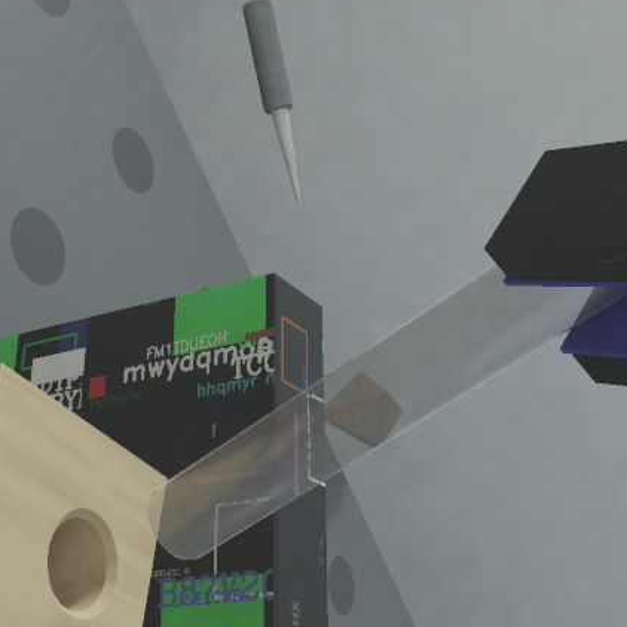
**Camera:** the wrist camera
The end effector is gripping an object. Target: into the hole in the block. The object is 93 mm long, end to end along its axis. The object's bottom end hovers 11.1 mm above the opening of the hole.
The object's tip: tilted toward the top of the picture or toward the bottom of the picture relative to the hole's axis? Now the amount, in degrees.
down, 21°
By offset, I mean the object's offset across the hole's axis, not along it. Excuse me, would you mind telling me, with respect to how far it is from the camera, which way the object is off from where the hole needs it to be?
Too far from the camera
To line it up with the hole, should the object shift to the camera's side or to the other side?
the camera's side
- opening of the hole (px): [84, 563]
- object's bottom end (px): [173, 525]
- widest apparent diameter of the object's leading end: 73 px
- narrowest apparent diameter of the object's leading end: 41 px
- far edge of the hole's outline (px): [112, 559]
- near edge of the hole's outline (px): [53, 567]
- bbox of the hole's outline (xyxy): [53, 516, 112, 610]
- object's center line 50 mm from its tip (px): [512, 309]
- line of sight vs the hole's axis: 50°
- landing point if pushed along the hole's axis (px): [102, 533]
